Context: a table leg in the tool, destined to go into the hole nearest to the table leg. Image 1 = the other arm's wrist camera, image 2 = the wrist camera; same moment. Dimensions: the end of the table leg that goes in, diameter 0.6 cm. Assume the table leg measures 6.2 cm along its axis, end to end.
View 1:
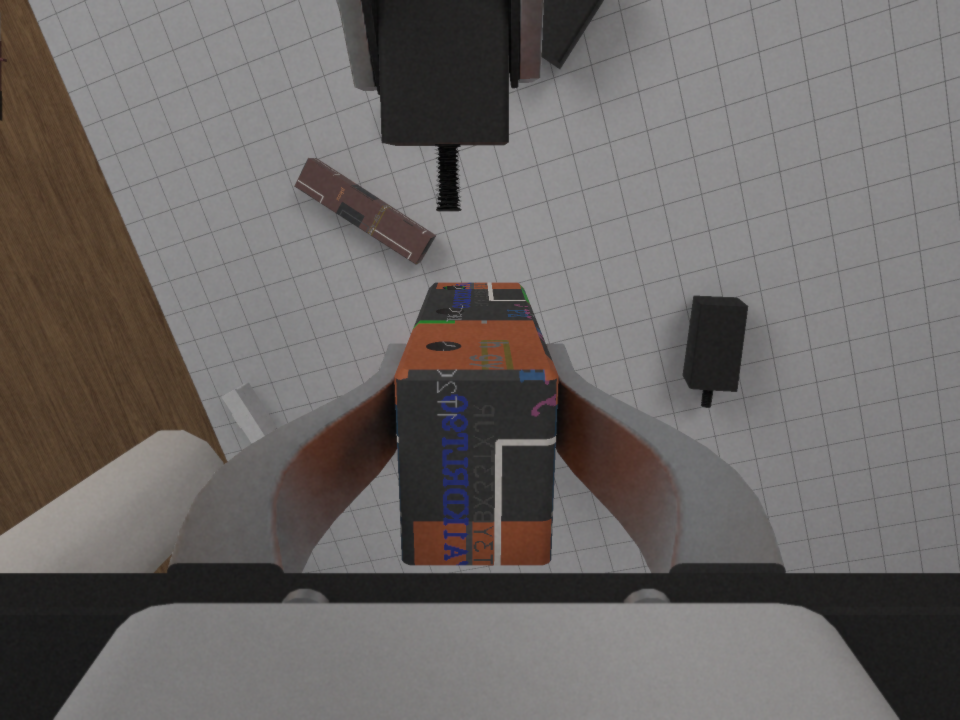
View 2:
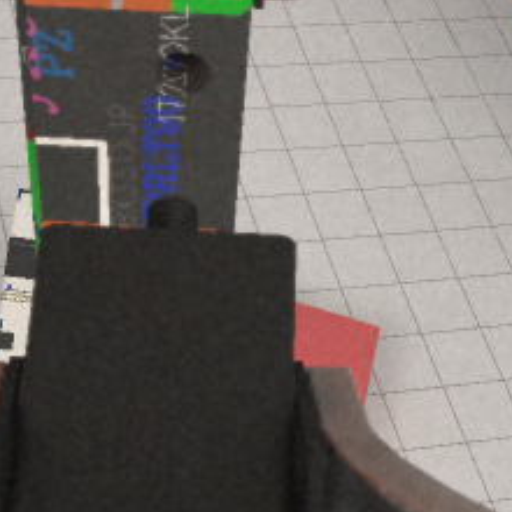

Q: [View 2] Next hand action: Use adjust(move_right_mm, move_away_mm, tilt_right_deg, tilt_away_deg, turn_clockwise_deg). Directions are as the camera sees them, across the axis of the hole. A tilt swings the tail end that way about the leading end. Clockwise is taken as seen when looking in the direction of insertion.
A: adjust(0.0, 0.3, 0, 0, 0)
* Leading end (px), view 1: [448, 210]
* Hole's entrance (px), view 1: [450, 311]
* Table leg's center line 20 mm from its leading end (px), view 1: [447, 116]
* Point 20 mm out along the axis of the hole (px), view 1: [449, 225]
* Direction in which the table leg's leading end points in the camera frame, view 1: [0.00, 0.96, 0.29]
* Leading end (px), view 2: [172, 212]
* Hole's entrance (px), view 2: [183, 73]
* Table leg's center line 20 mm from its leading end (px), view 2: [163, 353]
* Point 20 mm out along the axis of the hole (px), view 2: [174, 192]
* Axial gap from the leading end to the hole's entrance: 23 mm
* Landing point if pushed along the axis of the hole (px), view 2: [183, 71]
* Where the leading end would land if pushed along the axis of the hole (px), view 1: [450, 311]

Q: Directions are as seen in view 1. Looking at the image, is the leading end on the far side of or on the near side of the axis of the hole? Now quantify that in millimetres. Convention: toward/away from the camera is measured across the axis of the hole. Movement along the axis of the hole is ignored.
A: 0 mm
